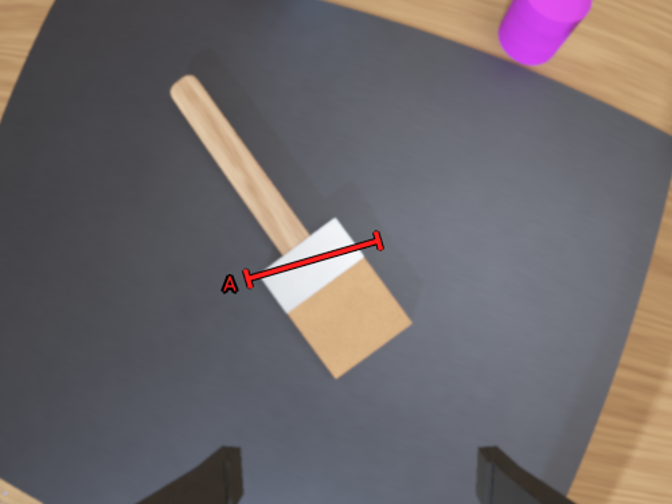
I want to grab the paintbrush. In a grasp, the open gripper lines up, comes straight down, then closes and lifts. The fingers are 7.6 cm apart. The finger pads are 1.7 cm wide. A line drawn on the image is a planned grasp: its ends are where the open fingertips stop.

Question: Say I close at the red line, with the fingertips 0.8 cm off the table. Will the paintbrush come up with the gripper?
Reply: Yes.
